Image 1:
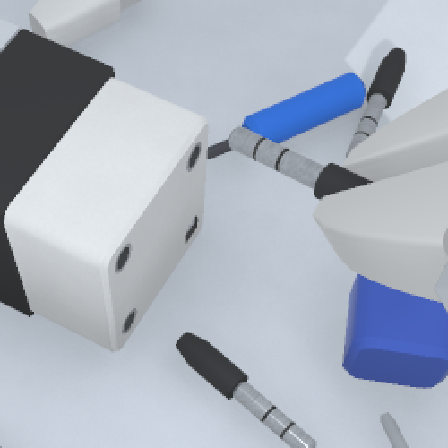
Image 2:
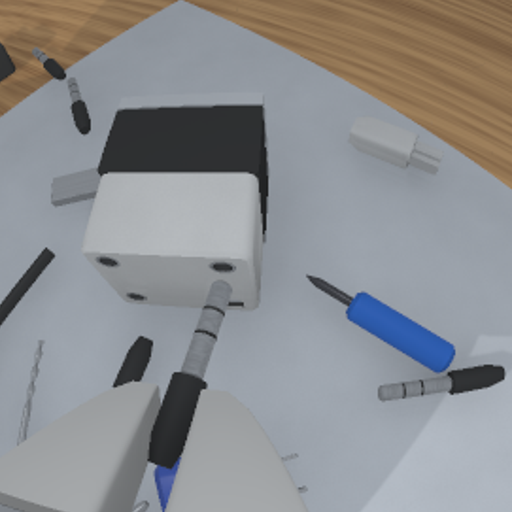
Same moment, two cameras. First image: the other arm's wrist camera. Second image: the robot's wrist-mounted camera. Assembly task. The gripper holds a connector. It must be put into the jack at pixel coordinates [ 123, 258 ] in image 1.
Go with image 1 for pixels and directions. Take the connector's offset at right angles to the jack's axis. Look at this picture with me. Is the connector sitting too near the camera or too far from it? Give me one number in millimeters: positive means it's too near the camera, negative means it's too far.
-15.6 mm
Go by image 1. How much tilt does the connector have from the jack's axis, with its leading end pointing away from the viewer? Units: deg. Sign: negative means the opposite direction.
12.8
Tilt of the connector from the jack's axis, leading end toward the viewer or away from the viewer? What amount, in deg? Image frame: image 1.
Away, 12.8°
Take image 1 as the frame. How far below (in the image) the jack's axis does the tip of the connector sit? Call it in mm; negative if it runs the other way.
-41.6
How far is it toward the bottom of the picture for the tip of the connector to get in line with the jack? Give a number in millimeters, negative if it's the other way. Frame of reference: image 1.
41.6
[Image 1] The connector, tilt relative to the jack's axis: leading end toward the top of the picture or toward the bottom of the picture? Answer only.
Up
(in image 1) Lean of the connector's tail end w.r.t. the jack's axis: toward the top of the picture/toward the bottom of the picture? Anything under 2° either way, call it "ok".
Down
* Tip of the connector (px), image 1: [233, 136]
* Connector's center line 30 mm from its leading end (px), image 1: [324, 180]
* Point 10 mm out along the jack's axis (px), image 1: [154, 273]
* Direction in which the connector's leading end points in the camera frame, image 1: [-0.76, -0.52, 0.38]
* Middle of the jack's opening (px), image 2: [107, 261]
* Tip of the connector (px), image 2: [223, 284]
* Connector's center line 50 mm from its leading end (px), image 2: [164, 450]
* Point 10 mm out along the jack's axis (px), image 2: [101, 288]
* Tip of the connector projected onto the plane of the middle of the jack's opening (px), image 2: [226, 251]
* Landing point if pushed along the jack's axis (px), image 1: [199, 121]
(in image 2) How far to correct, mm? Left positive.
37.2 mm
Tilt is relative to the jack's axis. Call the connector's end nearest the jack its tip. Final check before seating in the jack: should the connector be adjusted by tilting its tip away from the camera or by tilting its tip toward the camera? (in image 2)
It should be adjusted by tilting its tip 4.9° toward the camera.
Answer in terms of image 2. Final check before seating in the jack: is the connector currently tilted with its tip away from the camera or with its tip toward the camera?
It is tilted with its tip 4.9° away from the camera.
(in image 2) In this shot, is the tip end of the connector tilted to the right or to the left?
It's tilted to the right.
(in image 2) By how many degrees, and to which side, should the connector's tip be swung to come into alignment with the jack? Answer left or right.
12.2 degrees, left
